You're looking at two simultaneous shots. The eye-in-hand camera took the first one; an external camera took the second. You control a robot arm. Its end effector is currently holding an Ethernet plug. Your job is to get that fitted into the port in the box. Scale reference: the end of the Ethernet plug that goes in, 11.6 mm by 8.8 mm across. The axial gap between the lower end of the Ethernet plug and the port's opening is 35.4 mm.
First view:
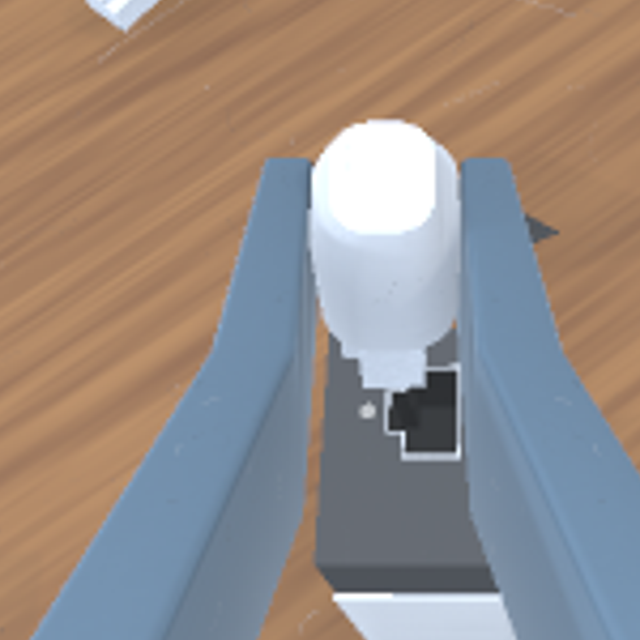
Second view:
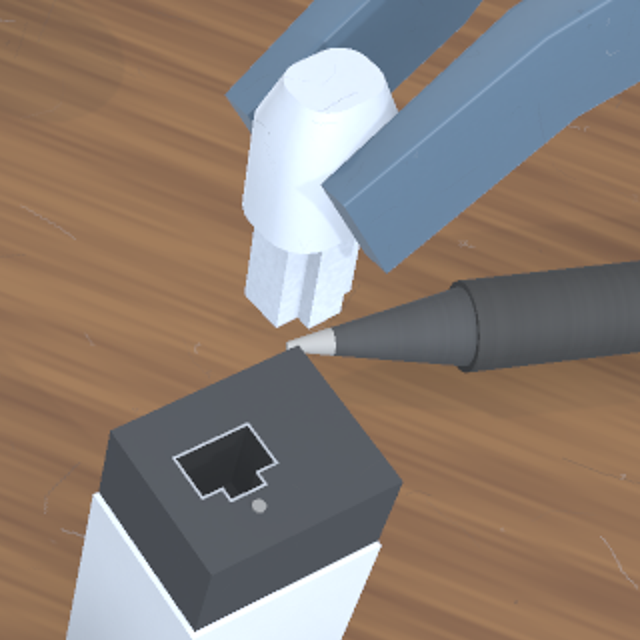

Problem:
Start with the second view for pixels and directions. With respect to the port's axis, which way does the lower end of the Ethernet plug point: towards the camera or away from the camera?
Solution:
towards
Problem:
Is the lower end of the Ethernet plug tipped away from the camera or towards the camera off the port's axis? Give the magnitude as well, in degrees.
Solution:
towards, 4 degrees
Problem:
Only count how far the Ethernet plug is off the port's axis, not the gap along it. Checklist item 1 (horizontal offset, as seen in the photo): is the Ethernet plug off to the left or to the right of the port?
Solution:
Right
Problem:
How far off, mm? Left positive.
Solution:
-2.9 mm
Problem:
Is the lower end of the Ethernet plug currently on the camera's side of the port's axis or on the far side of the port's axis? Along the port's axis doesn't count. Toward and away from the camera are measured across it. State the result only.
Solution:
far side
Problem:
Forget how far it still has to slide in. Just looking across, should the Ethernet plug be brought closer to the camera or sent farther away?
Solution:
closer
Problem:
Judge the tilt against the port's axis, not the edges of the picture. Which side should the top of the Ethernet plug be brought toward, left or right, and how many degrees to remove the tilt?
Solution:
Right, 5°
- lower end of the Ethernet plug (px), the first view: [394, 337]
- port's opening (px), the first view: [431, 411]
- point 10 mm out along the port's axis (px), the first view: [422, 384]
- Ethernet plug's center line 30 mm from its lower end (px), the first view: [384, 204]
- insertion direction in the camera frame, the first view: [0.14, 0.46, 0.88]
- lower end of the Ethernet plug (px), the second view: [297, 294]
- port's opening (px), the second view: [225, 460]
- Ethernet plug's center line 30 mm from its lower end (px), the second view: [328, 114]
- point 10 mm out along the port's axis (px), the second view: [236, 420]
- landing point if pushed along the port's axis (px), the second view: [251, 447]
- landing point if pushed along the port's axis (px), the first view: [431, 443]
